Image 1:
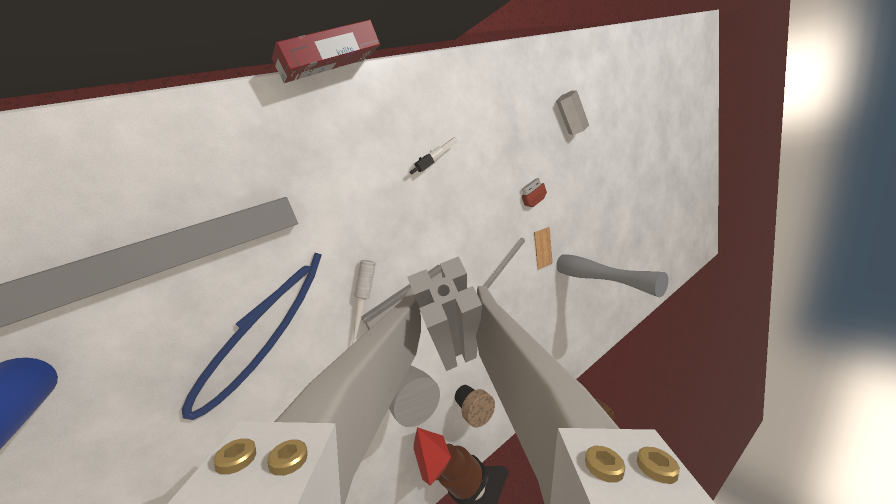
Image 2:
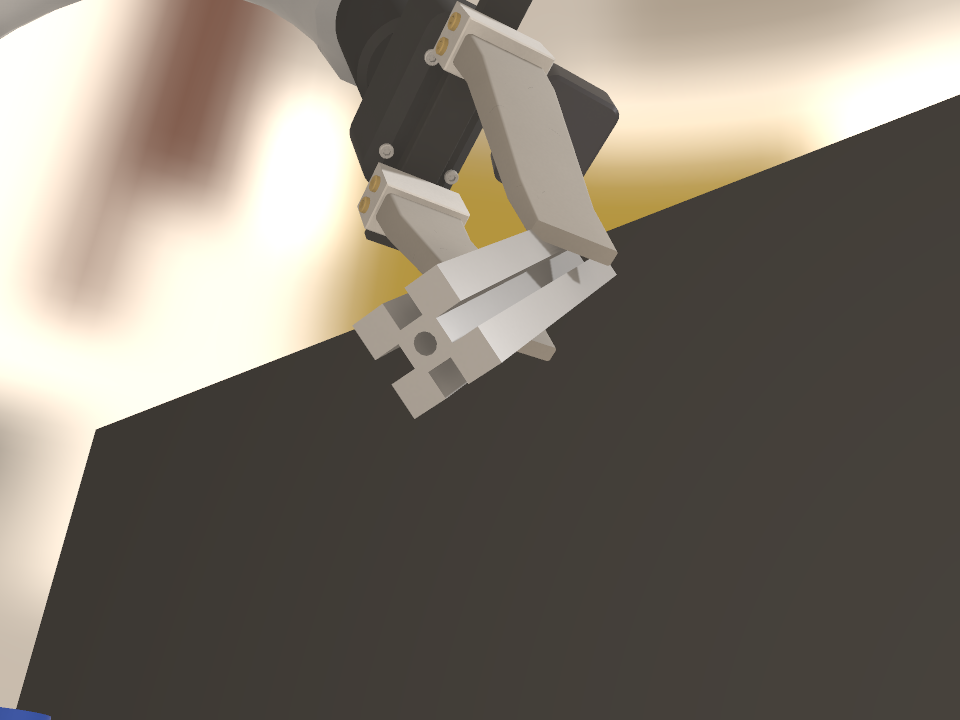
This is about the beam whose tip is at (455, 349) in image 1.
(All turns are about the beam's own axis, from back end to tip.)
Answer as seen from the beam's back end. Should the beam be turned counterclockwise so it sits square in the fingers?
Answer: no
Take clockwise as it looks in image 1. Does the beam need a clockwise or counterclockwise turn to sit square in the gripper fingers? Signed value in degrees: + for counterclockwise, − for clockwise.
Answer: -23
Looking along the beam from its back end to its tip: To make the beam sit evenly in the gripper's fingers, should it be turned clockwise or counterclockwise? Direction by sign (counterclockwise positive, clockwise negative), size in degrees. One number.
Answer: -23
